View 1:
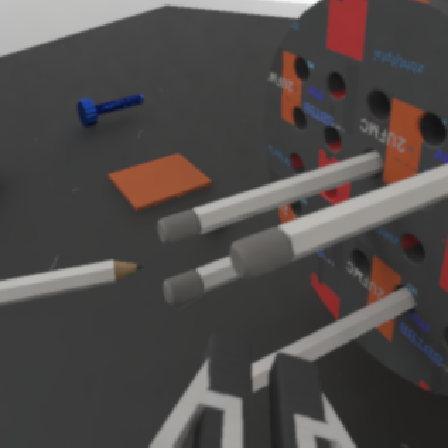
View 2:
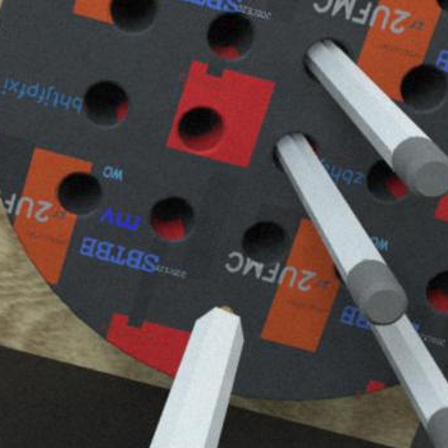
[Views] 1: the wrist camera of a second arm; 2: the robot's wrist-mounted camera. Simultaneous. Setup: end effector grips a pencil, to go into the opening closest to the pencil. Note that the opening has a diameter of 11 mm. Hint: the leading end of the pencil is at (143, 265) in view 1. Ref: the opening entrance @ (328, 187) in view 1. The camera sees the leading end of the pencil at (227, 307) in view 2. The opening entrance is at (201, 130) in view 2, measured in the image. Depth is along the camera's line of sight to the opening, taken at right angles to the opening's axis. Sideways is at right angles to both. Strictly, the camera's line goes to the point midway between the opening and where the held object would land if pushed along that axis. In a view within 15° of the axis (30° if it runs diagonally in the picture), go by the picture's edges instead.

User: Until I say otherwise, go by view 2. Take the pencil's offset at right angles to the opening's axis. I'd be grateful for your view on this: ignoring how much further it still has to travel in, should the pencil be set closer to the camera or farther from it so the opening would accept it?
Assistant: closer
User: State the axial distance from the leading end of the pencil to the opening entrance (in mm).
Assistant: 85 mm
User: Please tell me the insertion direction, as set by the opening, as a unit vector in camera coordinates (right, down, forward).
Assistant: [0.04, -0.28, 0.96]
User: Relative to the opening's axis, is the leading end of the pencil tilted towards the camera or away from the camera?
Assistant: Away
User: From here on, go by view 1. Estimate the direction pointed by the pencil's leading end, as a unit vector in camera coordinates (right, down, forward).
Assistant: [0.96, -0.12, 0.25]
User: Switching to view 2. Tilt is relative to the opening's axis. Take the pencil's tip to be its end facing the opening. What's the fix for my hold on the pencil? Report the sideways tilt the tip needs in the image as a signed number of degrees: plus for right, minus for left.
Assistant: -11°
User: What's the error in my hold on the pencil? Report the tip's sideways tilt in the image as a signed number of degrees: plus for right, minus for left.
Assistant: 11°
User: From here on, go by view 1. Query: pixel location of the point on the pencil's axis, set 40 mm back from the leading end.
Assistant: (28, 288)
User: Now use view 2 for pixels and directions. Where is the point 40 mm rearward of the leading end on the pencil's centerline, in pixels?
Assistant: (195, 410)
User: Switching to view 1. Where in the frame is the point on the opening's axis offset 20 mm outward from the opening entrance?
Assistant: (290, 200)
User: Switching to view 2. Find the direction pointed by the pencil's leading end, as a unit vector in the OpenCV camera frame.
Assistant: [0.27, -0.21, 0.94]
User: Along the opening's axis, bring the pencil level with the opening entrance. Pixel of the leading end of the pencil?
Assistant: (185, 158)
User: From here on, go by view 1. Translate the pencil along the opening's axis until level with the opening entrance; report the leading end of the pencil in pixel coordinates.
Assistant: (324, 201)
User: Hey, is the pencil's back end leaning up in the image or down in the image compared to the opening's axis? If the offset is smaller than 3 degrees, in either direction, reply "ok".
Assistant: Up
